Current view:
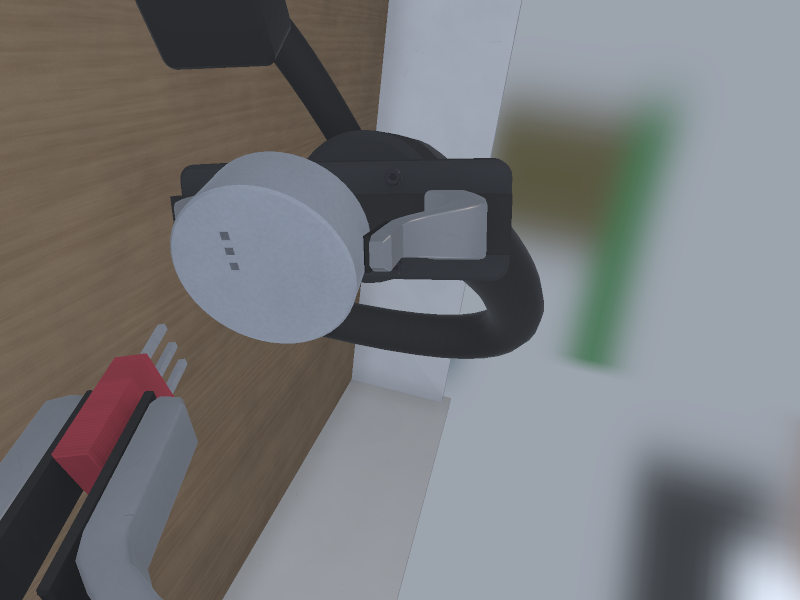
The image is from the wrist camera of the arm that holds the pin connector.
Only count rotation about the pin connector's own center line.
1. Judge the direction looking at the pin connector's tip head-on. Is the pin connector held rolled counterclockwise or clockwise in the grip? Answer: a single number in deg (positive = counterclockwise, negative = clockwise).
-11
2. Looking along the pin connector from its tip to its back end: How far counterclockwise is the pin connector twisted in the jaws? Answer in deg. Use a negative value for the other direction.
-11
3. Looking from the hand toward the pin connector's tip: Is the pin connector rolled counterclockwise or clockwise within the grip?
counterclockwise
